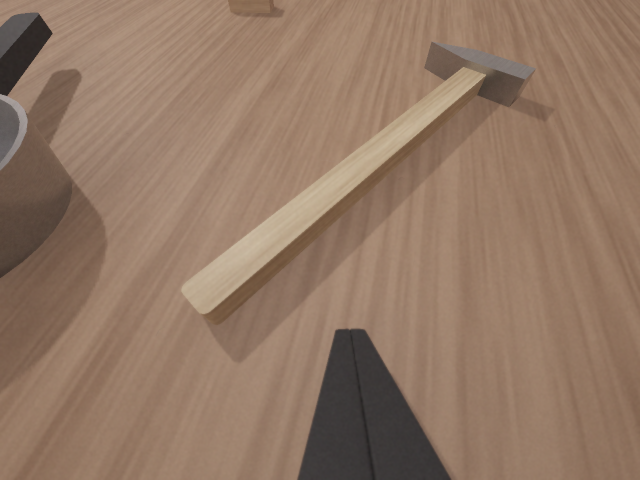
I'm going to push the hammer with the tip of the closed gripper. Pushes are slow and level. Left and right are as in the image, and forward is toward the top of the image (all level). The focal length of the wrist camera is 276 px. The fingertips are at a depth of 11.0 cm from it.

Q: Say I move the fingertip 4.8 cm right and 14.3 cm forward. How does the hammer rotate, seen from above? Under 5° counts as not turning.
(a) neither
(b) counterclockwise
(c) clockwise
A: c

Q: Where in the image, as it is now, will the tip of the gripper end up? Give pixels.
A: [407, 120]

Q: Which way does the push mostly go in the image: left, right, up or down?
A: up
